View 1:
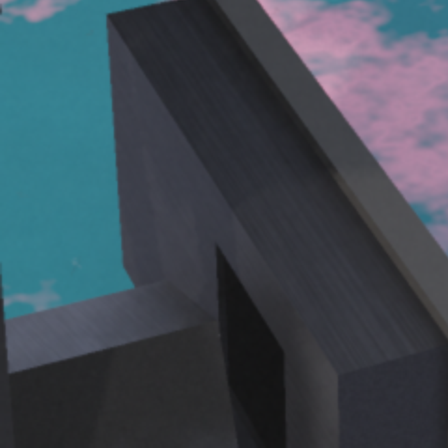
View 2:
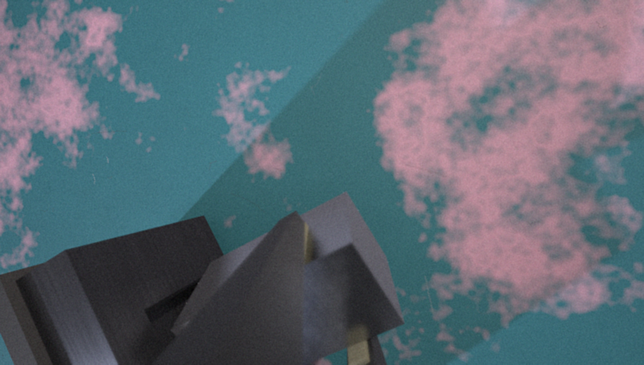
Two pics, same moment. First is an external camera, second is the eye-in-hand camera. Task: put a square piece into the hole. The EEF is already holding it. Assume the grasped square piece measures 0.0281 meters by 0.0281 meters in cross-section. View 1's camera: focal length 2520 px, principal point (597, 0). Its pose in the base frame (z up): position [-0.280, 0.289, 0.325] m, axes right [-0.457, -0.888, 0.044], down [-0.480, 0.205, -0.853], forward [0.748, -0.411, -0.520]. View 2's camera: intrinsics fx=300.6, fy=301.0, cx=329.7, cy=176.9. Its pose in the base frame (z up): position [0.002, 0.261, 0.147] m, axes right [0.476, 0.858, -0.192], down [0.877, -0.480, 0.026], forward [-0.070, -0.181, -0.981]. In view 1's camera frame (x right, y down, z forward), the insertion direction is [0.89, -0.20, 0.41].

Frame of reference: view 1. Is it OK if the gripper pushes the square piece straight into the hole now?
Not yet. Roll the square piece 22.5° clockwise, as seen from its tail end. Then slide it straight in.
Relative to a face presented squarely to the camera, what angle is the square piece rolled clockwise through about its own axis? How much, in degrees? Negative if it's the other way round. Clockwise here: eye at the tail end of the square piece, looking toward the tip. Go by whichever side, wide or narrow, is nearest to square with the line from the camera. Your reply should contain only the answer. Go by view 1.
18.7
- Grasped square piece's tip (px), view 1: (205, 383)
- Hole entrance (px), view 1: (251, 370)
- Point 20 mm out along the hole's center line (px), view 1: (131, 403)
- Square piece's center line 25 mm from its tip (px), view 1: (50, 424)
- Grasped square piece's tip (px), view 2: (222, 321)
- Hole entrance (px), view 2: (202, 331)
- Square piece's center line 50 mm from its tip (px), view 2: (362, 255)
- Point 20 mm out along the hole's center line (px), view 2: (253, 306)
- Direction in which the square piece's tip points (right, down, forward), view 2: [-0.87, 0.47, 0.19]
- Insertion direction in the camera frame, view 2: [-0.86, 0.48, 0.18]
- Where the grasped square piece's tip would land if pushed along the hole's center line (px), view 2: (203, 331)
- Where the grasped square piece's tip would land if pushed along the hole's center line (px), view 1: (251, 370)
